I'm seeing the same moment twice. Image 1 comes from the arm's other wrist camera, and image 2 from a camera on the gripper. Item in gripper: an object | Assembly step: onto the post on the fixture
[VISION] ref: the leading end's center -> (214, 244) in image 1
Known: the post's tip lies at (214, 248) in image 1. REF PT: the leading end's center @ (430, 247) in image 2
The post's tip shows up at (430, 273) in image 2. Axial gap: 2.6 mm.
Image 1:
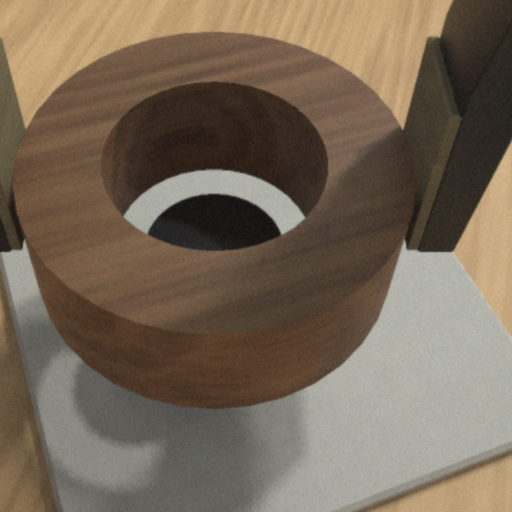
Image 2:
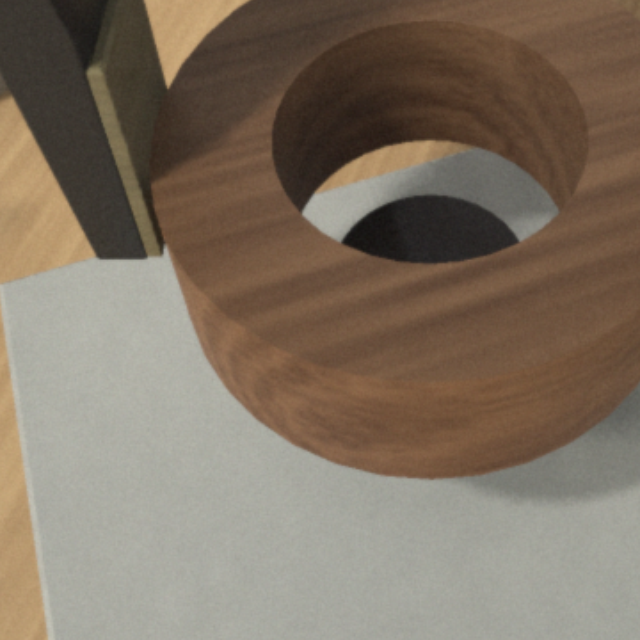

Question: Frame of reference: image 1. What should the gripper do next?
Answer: It's lined up and straight, so push it straight on.
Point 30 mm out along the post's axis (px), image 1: (214, 88)
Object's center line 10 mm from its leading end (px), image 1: (214, 197)
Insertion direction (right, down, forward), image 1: [0.00, 0.65, 0.76]
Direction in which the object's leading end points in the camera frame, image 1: [-0.01, 0.66, 0.75]
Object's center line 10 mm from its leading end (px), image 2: (430, 183)
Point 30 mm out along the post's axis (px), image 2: (429, 56)
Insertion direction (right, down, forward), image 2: [0.00, 0.64, 0.77]
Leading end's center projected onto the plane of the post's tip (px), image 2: (430, 262)
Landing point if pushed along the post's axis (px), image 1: (214, 255)
